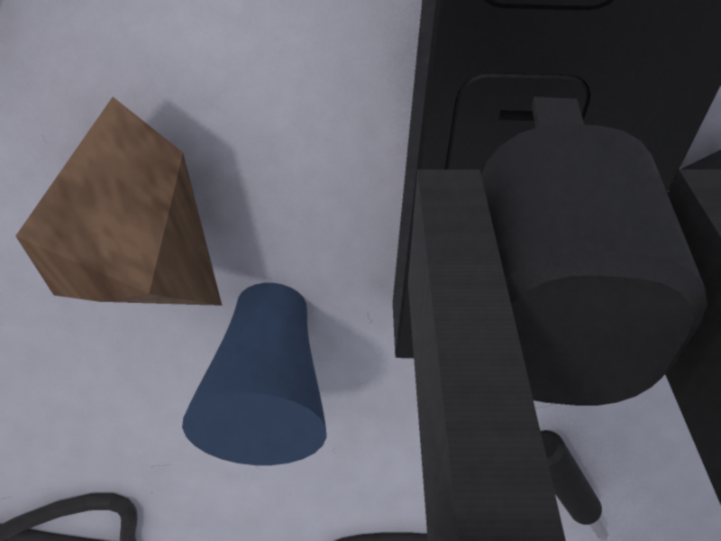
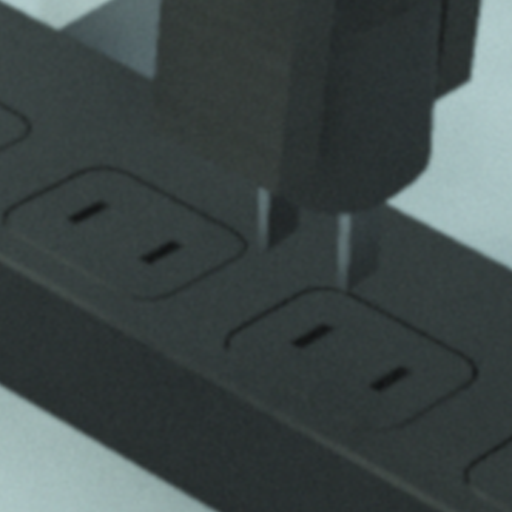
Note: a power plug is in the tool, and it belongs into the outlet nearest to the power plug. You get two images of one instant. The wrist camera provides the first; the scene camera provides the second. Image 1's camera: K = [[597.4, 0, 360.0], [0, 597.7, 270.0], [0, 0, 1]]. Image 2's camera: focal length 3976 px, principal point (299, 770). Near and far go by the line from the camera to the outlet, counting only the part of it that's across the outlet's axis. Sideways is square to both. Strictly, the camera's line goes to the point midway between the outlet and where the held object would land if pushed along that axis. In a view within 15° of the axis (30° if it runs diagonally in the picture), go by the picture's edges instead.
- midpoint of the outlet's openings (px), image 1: (511, 147)
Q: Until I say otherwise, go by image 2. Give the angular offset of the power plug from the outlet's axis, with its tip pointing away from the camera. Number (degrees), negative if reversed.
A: 5
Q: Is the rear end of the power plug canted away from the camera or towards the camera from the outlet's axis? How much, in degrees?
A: towards, 5 degrees
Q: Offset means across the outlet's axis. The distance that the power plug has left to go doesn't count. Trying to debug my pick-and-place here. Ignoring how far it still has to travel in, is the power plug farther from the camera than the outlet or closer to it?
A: Farther
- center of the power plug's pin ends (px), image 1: (544, 137)
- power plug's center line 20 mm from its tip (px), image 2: (322, 128)
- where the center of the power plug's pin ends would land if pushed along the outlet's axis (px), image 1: (532, 105)
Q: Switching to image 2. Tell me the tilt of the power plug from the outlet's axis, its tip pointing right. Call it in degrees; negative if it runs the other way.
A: 4
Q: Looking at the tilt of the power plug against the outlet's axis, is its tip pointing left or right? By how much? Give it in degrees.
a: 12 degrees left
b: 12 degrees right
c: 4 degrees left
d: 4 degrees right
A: d
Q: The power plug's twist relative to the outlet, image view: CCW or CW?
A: CCW
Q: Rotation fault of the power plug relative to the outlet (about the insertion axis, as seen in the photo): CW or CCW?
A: CCW
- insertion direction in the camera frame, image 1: [0.00, -0.72, 0.70]
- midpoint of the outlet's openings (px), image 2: (351, 357)
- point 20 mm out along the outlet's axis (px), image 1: (534, 221)
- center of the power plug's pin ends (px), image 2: (317, 260)
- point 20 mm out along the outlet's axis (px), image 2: (368, 221)
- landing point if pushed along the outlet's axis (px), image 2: (310, 324)
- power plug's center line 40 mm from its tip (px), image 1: (583, 338)
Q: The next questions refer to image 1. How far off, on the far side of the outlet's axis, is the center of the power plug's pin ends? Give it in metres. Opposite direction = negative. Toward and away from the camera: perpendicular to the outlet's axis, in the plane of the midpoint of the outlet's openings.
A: -0.0065
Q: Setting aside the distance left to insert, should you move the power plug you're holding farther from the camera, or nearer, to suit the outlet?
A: Farther
